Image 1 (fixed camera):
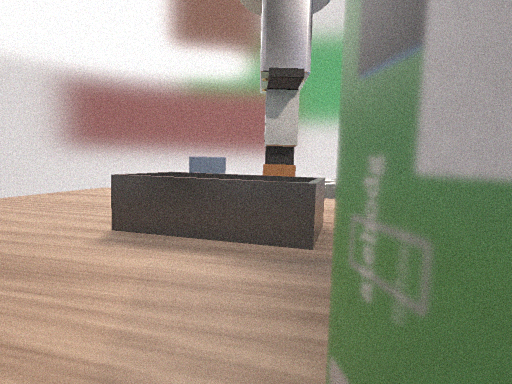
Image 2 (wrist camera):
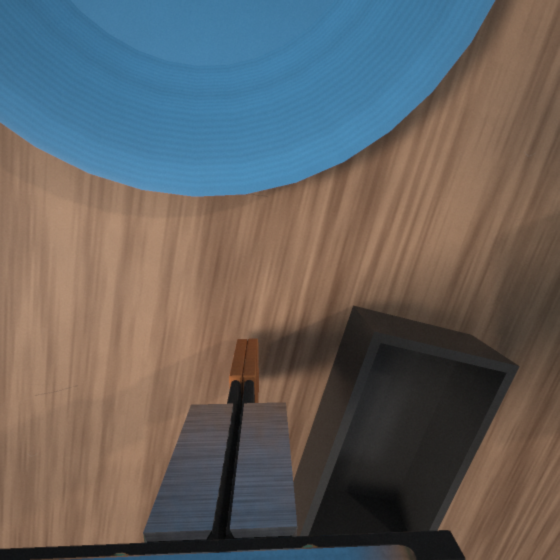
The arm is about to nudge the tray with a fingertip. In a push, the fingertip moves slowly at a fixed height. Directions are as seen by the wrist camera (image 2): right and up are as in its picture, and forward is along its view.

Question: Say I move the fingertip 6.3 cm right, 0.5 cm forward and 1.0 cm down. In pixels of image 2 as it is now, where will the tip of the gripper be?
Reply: [375, 380]

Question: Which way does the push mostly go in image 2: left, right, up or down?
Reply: right

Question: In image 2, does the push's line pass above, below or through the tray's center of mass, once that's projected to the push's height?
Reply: Above it

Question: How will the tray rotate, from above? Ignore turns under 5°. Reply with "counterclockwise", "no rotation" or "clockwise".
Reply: clockwise

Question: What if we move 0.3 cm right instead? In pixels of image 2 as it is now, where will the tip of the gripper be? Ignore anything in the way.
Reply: [254, 362]

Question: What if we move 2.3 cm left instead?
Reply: [200, 362]

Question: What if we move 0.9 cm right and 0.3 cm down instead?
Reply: [266, 368]
